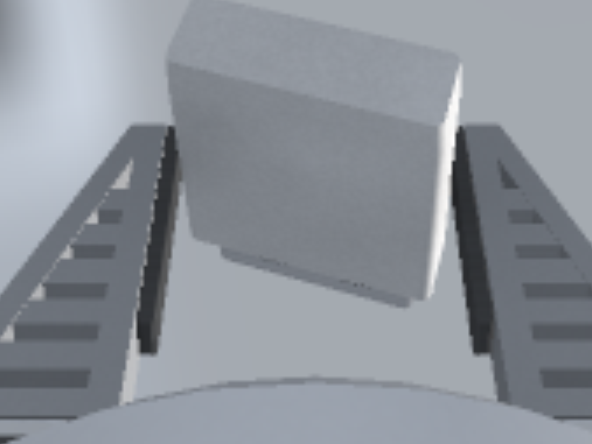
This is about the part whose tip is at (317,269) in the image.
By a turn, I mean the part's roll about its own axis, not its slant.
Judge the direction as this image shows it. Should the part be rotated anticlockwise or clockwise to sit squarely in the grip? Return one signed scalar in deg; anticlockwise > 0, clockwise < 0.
17

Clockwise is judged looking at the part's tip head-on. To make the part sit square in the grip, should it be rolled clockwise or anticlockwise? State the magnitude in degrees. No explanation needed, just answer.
17° clockwise

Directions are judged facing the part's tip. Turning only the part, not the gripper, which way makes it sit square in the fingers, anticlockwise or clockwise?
clockwise

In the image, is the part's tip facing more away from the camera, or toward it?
away

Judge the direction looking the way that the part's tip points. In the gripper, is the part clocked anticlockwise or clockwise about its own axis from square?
clockwise
